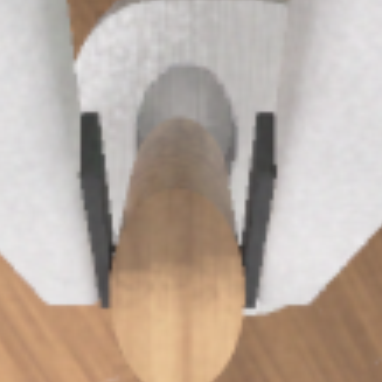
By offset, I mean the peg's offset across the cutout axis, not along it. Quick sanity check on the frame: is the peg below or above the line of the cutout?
Below
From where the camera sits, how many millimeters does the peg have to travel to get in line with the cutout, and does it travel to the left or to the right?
1 mm, to the right
